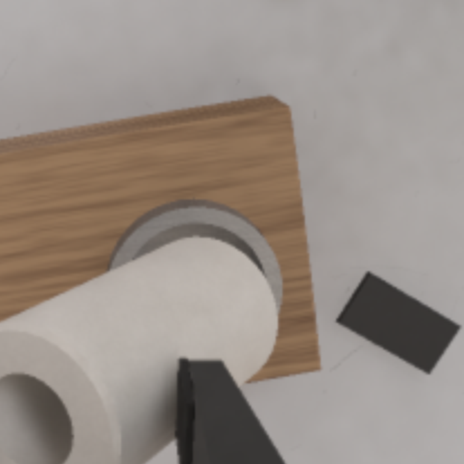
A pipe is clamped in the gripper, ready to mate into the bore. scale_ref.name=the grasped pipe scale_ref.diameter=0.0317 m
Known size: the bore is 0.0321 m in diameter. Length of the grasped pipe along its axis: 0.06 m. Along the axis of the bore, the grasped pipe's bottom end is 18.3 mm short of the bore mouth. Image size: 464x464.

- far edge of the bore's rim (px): [214, 358]
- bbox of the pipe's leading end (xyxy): [137, 237, 277, 386]
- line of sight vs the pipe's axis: 31 deg
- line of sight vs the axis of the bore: 18 deg
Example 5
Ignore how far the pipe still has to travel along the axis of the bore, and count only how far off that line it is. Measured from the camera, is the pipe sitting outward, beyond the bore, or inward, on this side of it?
Inward
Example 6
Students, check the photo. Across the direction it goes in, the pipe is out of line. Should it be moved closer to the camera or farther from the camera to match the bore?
Farther
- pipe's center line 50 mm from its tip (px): [67, 400]
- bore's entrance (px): [194, 294]
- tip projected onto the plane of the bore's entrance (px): [196, 287]
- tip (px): [205, 313]
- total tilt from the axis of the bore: 32 deg
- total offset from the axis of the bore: 0.002 m
